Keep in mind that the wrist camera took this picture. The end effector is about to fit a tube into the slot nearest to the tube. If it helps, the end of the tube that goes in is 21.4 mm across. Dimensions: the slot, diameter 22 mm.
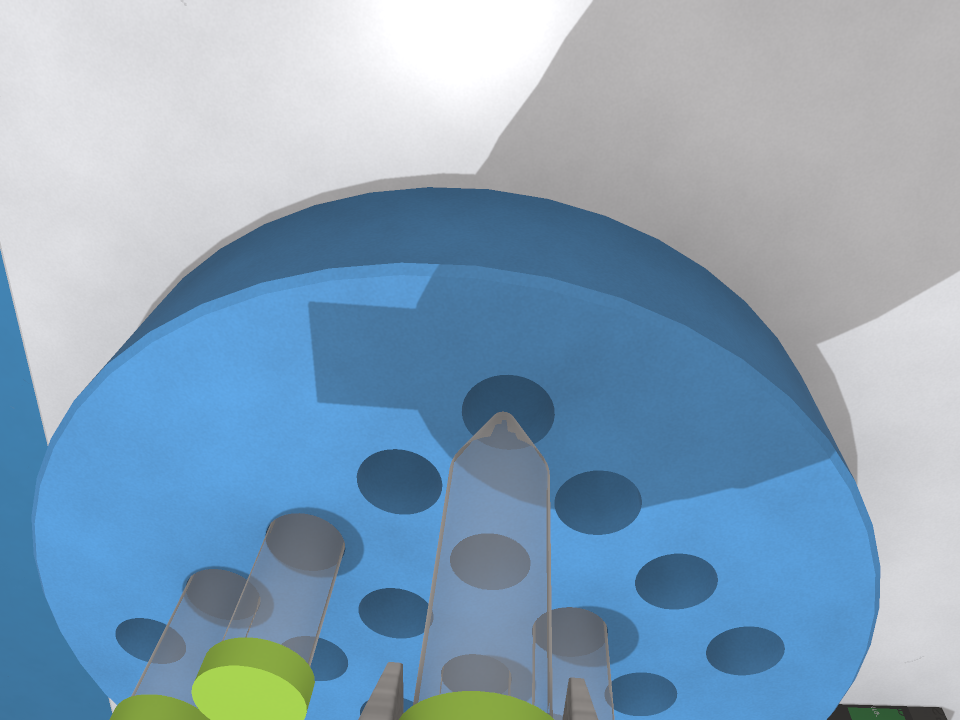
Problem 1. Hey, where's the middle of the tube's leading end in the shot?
(503, 420)
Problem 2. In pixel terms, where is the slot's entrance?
(508, 413)
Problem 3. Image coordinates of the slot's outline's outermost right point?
(554, 416)
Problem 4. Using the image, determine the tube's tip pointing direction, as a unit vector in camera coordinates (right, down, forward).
[0.07, -0.54, 0.84]
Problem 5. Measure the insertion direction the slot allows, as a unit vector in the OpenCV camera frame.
[0.07, -0.54, 0.84]
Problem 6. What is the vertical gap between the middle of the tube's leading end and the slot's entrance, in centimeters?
0.30
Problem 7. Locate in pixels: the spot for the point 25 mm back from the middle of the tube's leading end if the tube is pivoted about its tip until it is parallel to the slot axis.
(498, 494)
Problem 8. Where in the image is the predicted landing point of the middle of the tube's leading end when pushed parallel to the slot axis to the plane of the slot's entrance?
(503, 413)
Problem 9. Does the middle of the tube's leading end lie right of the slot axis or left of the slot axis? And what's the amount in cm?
0.10 cm left
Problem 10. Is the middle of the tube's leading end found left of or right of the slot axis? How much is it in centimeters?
0.10 cm left
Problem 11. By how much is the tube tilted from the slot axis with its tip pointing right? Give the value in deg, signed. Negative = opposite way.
0
